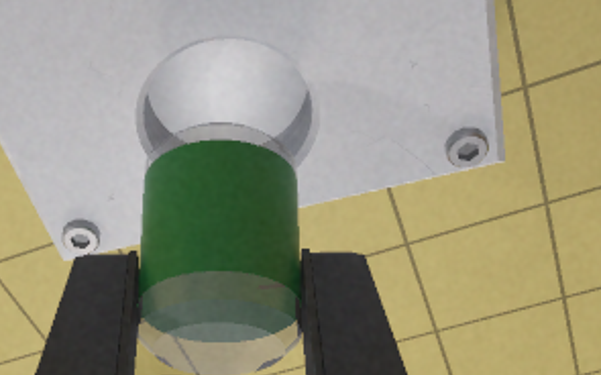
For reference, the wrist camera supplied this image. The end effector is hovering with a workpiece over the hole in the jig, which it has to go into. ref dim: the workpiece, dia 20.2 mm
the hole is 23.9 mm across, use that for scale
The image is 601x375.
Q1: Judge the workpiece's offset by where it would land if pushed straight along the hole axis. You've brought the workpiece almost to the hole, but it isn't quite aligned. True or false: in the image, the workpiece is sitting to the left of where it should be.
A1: True
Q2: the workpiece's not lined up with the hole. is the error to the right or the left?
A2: to the left
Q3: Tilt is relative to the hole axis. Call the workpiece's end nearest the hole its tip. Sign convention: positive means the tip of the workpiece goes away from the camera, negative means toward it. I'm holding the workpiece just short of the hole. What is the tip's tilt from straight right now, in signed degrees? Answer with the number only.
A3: -19
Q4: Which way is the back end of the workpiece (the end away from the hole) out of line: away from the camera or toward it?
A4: Away from the camera
